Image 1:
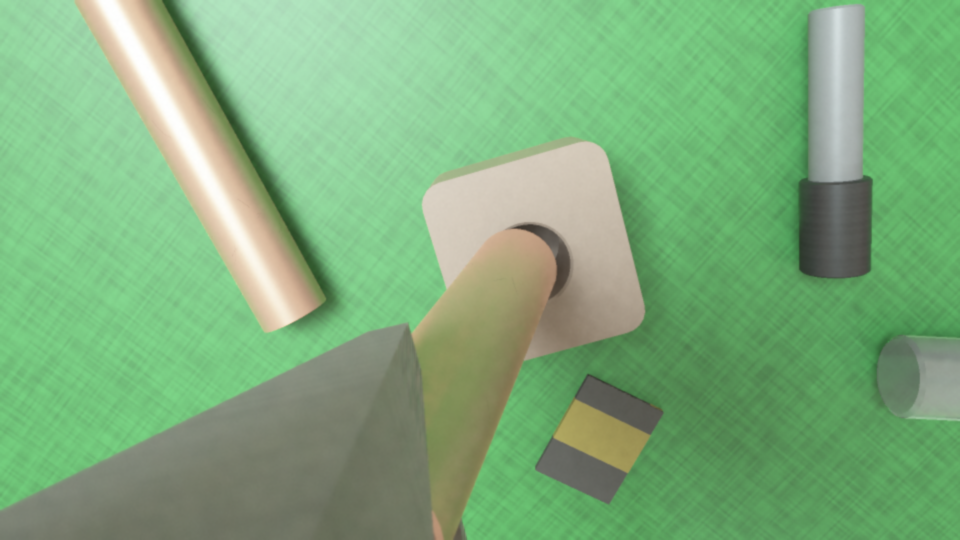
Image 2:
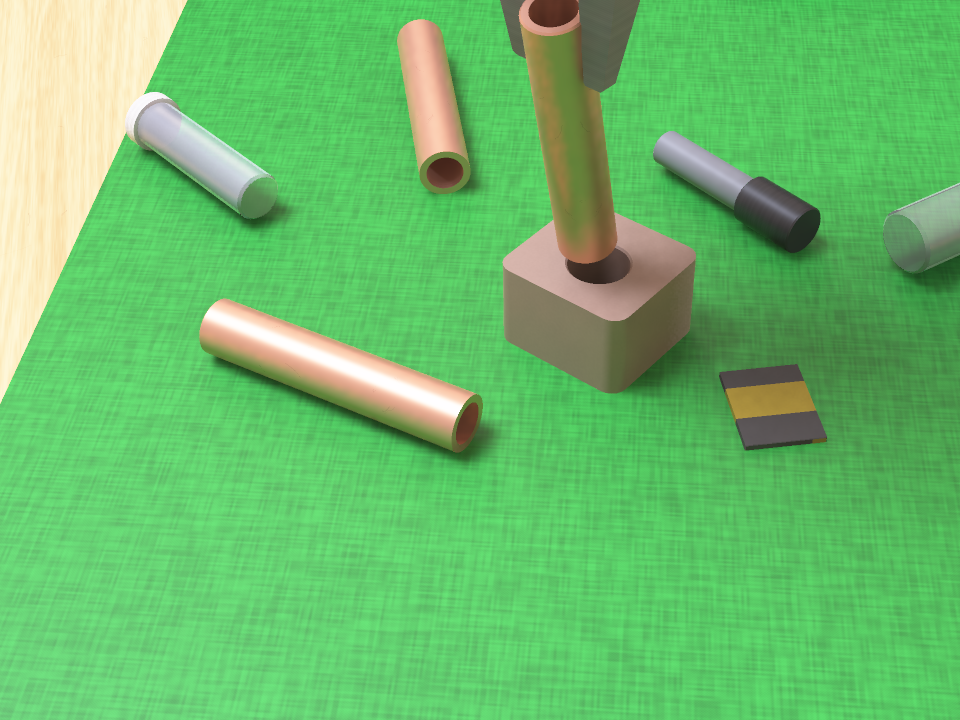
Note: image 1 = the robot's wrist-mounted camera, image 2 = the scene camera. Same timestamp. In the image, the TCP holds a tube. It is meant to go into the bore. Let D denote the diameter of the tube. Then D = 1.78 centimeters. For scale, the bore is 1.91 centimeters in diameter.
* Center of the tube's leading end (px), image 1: [515, 268]
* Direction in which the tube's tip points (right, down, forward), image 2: [0.15, 0.58, 0.80]
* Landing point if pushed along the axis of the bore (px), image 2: [586, 264]
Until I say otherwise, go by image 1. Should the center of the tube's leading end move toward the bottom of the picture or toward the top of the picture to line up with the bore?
Down
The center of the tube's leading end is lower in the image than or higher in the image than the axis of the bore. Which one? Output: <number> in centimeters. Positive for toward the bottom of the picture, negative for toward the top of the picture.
-0.13
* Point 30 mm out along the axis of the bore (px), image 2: [601, 180]
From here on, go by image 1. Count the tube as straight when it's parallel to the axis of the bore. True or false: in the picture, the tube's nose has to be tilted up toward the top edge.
False
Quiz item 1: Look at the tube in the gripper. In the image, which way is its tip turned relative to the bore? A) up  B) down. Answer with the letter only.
A
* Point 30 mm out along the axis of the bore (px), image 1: [538, 299]
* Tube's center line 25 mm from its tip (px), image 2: [579, 183]
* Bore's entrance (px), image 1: [529, 265]
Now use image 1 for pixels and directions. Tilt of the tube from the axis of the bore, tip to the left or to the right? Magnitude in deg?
Right, 13°
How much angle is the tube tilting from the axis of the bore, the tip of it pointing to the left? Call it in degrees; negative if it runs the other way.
-13
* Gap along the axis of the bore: 0.93 cm
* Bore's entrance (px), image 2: [598, 262]
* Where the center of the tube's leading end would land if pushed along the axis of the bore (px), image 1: [514, 259]
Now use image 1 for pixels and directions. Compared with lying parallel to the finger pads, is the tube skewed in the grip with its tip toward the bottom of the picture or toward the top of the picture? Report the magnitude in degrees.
Up, 3°
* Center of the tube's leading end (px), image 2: [587, 240]
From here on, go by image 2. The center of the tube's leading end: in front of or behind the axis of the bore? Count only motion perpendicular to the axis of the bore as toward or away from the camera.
In front
